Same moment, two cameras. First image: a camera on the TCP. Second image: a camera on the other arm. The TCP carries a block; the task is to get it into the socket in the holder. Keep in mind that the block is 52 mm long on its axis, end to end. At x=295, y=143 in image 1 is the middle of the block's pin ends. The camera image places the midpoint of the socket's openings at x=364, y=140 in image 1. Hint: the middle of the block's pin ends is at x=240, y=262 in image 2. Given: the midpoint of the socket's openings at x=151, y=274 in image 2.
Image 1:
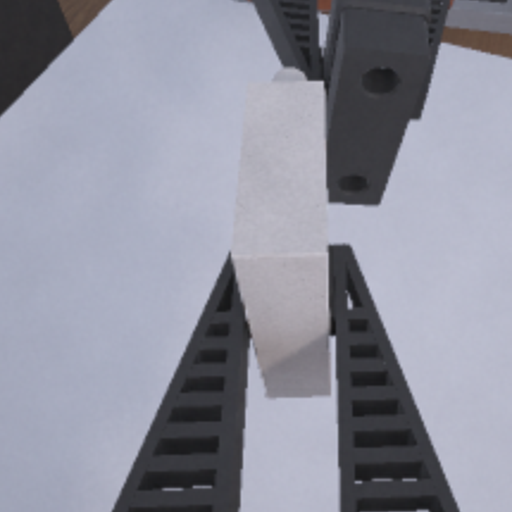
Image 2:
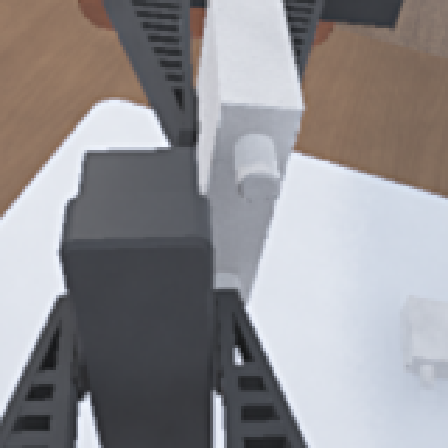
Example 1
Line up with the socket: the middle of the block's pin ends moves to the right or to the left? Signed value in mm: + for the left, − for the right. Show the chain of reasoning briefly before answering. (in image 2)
Leading end at x=240, y=262, socket at x=151, y=274
Gap along the axis ≈ 2.6 mm
Pushed straight in, it lands at x=241, y=271
Its miss has a component of 90.3 px to the right
Scale that way ≈ 5.3 px/mm
Offset = 90.3 / 5.3 = 17.0 mm
=> 17.0
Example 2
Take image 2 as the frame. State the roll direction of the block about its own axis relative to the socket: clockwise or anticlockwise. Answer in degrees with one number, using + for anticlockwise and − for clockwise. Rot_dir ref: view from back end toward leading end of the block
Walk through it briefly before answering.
Across its leading end, its midline runs from x=222, y=261 to x=258, y=263
Matched to the socket, that would run from x=222, y=263 to x=258, y=261
So it's rolled about 8° anticlockwise
=> 8
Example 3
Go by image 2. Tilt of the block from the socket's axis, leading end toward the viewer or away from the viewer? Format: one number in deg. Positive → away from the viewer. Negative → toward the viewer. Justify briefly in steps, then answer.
Leading end at x=240, y=262
50 mm back along its center line: x=225, y=103
If it were straight, that would be at x=225, y=119
The difference has a component of 16.0 px toward the viewer
At about 3.58 px/mm, that's 16.0 / 3.58 = 4.5 mm
Its back end leans asin(4.5 / 50) = 5° that way, so its leading end points away from the viewer
=> 5
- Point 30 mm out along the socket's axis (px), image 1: x=370, y=246
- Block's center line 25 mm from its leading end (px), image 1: x=293, y=227
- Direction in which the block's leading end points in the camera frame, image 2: [0.05, 0.75, -0.65]
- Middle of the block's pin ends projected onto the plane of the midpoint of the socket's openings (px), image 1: x=295, y=135
